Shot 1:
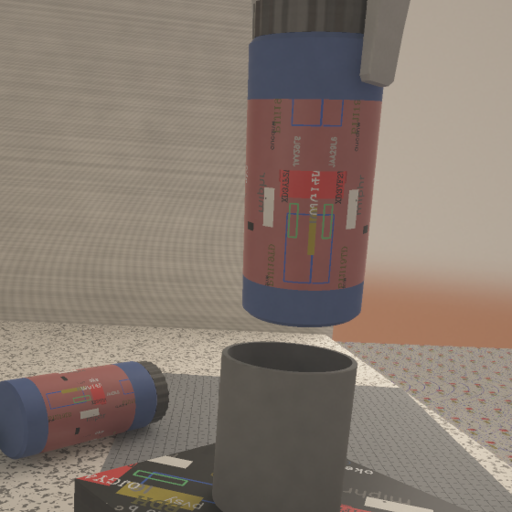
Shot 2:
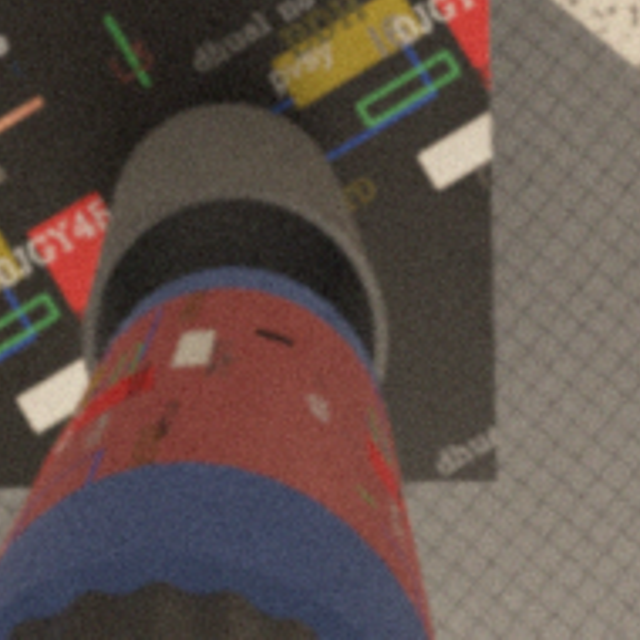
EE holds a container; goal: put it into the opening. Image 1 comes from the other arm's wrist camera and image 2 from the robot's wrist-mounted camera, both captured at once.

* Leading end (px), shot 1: (300, 309)
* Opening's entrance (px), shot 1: (289, 355)
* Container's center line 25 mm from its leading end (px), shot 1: (304, 255)
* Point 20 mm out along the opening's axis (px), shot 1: (293, 312)
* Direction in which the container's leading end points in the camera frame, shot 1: [-0.02, 0.93, 0.36]
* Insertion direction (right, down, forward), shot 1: [-0.07, 0.97, 0.22]
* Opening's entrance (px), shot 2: (234, 339)
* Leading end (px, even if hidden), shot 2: (237, 417)
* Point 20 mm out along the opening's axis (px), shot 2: (237, 388)
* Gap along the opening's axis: 21 mm
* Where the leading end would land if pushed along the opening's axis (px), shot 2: (234, 363)
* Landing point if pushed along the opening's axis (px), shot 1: (296, 354)
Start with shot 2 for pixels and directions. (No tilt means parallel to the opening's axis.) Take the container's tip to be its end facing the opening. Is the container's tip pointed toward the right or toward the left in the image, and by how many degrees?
Toward the right, 4°
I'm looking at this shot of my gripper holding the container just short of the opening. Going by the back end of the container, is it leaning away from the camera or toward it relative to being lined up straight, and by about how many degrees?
Toward the camera, 8°
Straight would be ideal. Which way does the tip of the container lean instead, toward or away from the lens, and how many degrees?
Away from the lens, 8°
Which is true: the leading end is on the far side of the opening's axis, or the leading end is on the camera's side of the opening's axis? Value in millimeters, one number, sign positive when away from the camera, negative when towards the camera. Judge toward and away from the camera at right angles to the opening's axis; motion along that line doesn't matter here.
5
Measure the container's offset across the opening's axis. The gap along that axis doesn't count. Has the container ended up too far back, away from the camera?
Yes
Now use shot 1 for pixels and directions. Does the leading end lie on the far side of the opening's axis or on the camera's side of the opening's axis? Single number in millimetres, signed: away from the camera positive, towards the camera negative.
3
